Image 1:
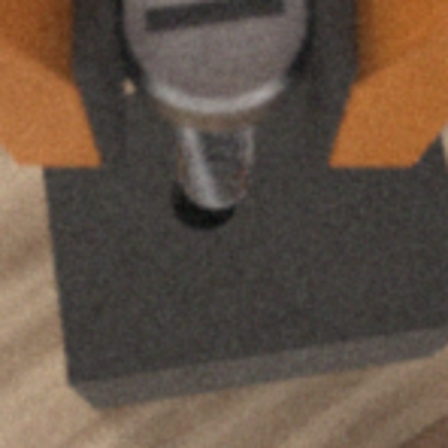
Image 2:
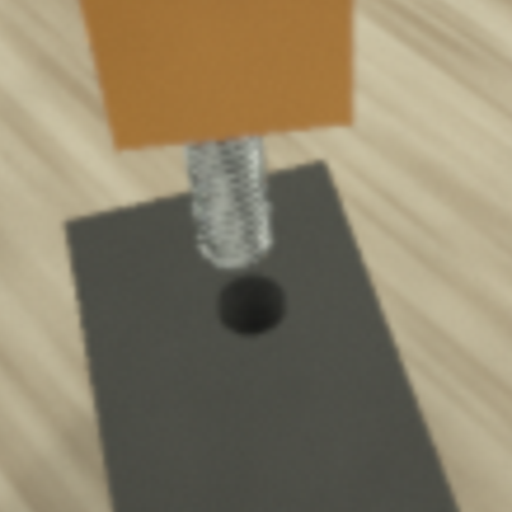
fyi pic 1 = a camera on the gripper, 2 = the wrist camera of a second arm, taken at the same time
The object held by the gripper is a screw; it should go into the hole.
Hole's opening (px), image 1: (204, 196)
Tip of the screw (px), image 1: (215, 173)
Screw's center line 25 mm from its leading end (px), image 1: (215, 122)
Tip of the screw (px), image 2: (235, 239)
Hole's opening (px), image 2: (251, 304)
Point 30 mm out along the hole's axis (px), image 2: (235, 169)
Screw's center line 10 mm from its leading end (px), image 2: (229, 191)
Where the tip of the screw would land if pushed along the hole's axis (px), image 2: (245, 314)
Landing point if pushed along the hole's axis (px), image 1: (215, 203)

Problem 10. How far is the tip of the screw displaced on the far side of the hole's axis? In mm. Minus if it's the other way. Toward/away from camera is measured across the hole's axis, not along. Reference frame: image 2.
-1.6

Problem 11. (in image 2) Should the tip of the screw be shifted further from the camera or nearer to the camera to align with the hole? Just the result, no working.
Further

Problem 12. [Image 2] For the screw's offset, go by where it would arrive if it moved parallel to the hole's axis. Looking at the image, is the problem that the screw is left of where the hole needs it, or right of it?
It's left of it.

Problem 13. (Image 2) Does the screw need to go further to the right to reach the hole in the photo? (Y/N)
Y
